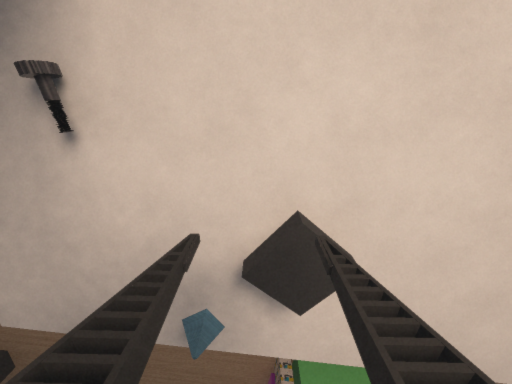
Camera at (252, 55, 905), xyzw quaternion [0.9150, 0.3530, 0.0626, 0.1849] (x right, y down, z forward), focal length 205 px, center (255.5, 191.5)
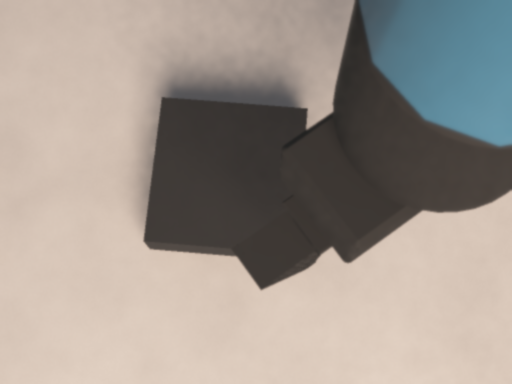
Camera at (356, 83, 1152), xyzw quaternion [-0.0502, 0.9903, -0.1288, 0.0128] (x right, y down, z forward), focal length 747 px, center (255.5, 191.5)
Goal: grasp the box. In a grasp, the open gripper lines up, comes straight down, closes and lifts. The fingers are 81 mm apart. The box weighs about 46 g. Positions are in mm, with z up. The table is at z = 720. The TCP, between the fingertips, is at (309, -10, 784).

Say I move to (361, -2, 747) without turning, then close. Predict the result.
The fingers miss it, and close on air.

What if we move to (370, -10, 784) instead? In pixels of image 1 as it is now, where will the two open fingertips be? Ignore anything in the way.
(264, 282) and (368, 284)

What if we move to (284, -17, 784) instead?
(164, 223) and (282, 225)

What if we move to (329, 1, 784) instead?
(232, 244) and (345, 246)
